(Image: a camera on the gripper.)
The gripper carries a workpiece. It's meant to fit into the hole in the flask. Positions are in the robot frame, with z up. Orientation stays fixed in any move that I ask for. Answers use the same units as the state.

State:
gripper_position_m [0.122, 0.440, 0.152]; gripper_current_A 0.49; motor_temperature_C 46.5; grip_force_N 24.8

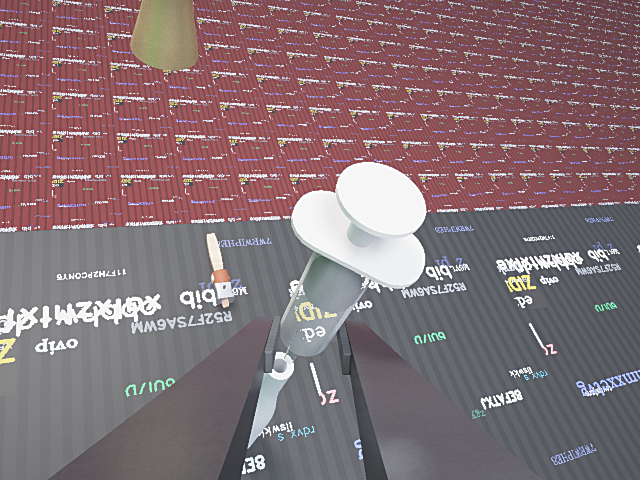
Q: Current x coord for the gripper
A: 0.122
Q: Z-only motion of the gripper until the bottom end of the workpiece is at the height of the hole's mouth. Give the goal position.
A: [0.122, 0.440, 0.130]
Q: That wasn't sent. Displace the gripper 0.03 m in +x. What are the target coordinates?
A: [0.152, 0.440, 0.152]
